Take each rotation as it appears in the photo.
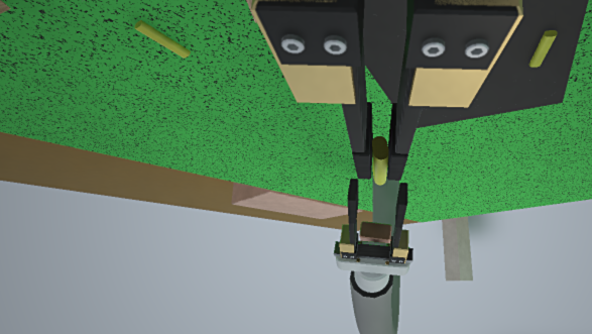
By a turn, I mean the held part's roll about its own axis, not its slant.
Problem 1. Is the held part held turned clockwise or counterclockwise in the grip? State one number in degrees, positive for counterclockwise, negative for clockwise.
12

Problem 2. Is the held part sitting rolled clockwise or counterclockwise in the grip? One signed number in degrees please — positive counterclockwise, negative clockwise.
12
